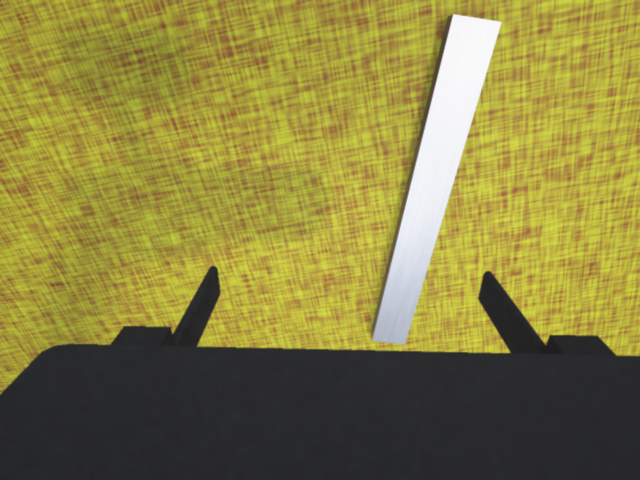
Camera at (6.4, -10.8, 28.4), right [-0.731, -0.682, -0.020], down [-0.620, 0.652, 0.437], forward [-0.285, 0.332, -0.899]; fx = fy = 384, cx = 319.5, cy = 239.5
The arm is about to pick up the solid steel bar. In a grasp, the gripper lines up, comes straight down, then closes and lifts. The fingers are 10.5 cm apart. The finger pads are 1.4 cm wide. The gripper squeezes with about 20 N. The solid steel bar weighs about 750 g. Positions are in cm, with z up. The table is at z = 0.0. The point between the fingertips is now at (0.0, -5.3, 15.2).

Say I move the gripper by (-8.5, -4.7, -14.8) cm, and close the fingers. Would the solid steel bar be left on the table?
No

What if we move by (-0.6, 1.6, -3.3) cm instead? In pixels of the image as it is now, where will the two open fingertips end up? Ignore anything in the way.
(227, 271) and (437, 275)

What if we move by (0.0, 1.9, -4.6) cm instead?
(220, 256) and (419, 259)

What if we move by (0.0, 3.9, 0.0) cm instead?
(166, 335) and (405, 340)

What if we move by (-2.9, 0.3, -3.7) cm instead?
(279, 279) and (484, 283)

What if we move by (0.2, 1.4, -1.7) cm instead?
(206, 276) and (437, 281)

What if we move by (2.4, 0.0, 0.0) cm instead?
(168, 242) and (440, 247)

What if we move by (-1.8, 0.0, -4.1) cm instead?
(268, 258) and (473, 262)

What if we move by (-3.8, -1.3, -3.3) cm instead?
(314, 274) and (526, 278)
